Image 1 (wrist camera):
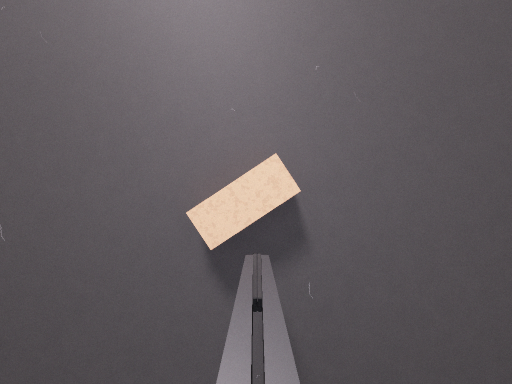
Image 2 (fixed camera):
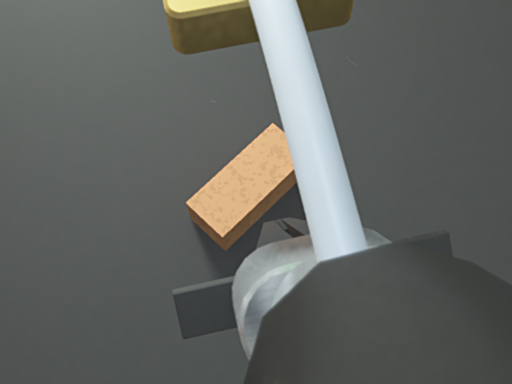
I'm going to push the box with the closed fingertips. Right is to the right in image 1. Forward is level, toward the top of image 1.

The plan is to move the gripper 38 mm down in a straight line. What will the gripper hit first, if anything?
The table
